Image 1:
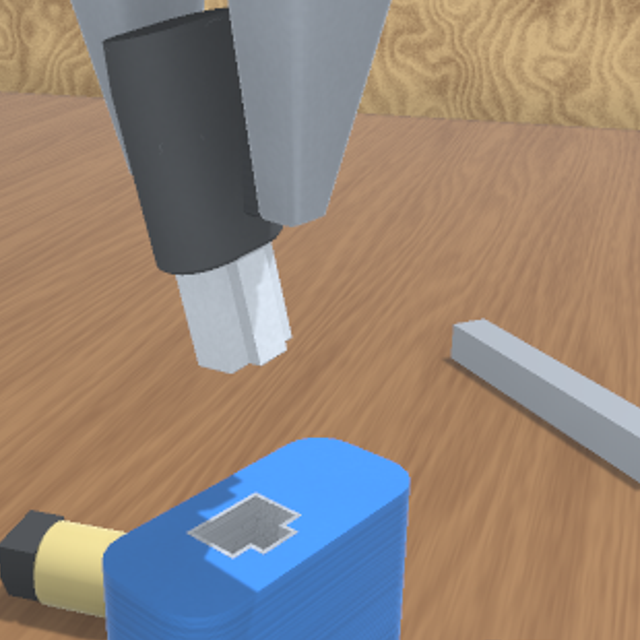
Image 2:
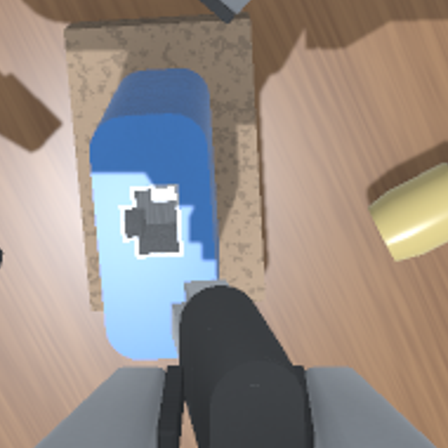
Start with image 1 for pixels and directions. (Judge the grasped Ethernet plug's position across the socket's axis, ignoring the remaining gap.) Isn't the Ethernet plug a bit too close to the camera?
No

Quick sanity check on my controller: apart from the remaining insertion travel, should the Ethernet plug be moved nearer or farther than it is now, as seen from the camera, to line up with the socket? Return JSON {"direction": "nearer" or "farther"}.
{"direction": "nearer"}

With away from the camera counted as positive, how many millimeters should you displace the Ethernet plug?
-12.4 mm

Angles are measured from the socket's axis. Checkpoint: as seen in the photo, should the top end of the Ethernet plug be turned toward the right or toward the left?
right

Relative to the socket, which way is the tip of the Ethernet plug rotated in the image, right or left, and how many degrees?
Right, 12 degrees

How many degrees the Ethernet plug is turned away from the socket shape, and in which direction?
3° clockwise

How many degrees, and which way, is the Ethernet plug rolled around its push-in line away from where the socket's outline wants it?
3° clockwise.

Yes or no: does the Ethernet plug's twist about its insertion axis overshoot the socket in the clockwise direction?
Yes
